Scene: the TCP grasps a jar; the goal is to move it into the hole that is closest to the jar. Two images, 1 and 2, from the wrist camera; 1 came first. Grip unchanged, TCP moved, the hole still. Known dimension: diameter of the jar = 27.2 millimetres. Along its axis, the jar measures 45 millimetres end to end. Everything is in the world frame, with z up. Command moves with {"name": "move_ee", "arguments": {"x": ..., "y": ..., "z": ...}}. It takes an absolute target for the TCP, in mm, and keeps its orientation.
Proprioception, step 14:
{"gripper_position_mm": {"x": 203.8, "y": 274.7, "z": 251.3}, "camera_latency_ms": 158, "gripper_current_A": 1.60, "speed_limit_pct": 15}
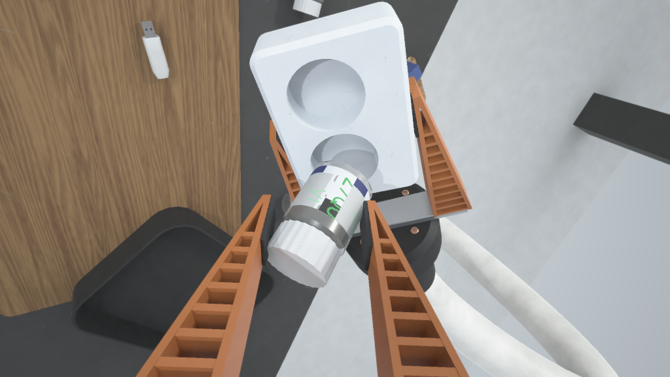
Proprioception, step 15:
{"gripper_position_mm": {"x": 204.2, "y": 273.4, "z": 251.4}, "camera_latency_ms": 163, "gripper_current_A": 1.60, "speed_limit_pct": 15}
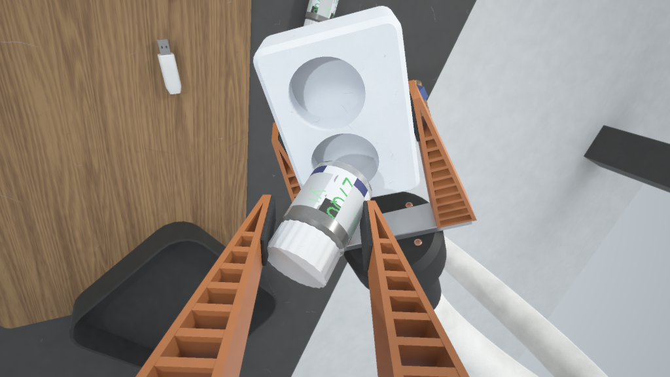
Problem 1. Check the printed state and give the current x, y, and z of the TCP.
{"x": 204.2, "y": 273.4, "z": 251.4}
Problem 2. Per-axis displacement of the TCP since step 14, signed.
{"x": 0.4, "y": -1.3, "z": 0.1}
